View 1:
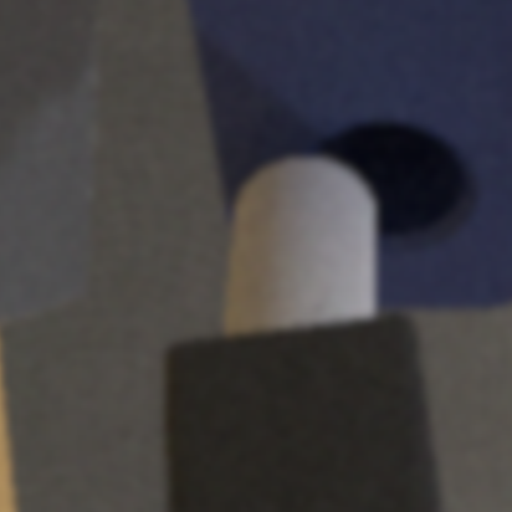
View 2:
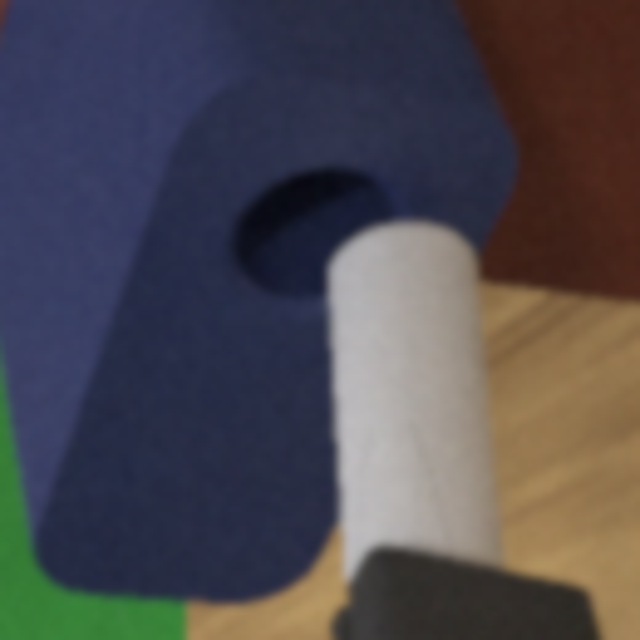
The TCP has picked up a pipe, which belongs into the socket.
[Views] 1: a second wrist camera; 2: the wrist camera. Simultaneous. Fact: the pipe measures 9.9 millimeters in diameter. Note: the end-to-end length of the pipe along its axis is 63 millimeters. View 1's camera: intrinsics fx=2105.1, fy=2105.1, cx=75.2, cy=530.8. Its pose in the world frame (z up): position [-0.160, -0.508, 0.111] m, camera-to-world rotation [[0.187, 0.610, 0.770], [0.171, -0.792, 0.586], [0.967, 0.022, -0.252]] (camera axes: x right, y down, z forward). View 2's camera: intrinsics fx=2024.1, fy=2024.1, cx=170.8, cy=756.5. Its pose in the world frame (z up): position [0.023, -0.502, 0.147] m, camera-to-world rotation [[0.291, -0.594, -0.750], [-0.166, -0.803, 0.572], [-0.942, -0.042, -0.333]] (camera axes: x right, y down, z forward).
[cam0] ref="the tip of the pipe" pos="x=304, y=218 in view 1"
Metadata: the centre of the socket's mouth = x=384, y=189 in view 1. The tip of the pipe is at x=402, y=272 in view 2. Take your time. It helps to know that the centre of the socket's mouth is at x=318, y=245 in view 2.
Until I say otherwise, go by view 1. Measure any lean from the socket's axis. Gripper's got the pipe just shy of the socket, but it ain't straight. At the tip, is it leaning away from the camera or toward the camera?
Away
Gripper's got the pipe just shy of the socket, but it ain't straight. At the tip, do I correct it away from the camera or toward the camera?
Toward
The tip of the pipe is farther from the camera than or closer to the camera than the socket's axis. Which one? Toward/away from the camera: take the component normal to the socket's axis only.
Farther
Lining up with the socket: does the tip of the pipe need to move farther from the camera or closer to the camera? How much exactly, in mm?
Closer, 1.5 mm
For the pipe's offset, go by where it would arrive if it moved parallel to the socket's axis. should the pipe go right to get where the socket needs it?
yes
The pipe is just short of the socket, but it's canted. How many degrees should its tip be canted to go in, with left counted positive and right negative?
-3.6°
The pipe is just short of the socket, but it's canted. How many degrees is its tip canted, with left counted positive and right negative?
+3.6°
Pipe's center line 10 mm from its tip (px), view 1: x=300, y=298
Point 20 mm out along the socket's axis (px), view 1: x=358, y=402
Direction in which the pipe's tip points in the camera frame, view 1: [0.11, -0.65, 0.75]
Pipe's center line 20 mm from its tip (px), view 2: x=421, y=523
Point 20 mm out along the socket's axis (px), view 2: x=385, y=458
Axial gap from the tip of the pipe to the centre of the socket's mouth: 2.3 mm
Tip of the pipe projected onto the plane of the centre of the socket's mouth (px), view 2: x=394, y=250
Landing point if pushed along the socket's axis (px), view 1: x=307, y=195
